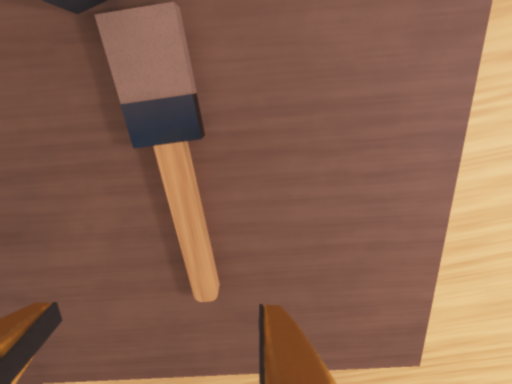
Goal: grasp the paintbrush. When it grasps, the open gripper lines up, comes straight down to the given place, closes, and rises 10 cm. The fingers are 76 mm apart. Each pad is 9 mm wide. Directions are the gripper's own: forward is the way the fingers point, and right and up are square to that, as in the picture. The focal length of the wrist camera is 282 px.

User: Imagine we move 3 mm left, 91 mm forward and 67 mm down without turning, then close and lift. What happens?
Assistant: It's held firmly, and lifts cleanly.

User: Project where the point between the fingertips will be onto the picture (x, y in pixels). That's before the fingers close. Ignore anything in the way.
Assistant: (203, 290)

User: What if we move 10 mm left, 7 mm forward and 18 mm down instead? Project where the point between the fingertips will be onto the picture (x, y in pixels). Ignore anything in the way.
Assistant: (147, 332)

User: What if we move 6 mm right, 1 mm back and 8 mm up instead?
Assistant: (171, 296)

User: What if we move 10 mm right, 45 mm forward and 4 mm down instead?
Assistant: (206, 254)

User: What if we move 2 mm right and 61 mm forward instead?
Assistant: (197, 233)

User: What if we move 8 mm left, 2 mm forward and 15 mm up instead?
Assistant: (135, 276)

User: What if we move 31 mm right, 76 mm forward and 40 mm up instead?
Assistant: (246, 159)

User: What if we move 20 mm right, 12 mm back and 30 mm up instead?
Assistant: (200, 265)

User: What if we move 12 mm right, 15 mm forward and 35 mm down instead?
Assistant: (203, 344)
